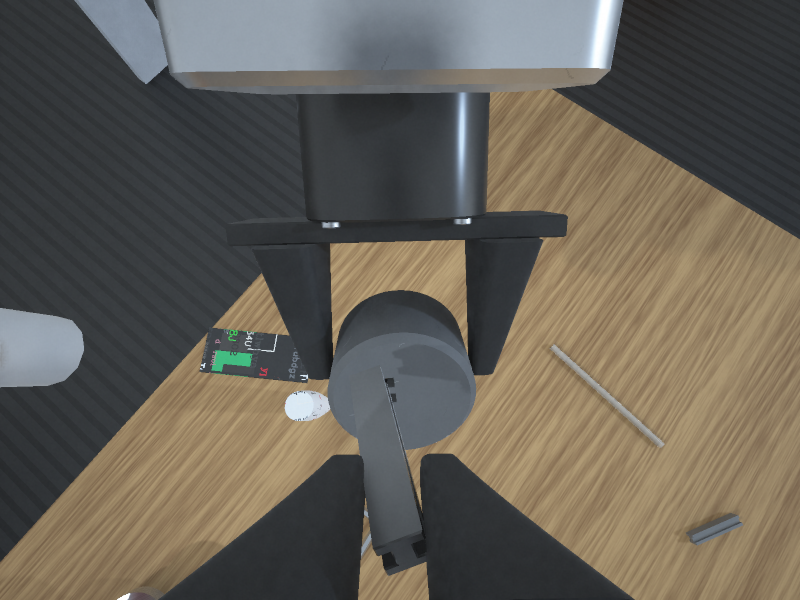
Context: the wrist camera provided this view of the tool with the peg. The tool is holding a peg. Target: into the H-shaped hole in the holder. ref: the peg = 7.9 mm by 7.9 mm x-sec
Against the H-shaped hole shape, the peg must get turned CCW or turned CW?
CW
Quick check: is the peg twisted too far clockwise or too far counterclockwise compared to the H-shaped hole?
counterclockwise
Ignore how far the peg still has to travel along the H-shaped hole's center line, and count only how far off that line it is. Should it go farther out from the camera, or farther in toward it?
Farther out from the camera, 13 mm.
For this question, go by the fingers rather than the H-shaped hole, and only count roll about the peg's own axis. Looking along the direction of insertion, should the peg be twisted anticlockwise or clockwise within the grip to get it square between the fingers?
clockwise
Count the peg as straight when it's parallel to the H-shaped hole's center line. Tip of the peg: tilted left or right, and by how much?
Left by 10°
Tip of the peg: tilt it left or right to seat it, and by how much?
Right by 10°
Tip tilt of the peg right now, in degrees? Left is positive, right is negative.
+10°
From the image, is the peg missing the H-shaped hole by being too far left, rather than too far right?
Yes
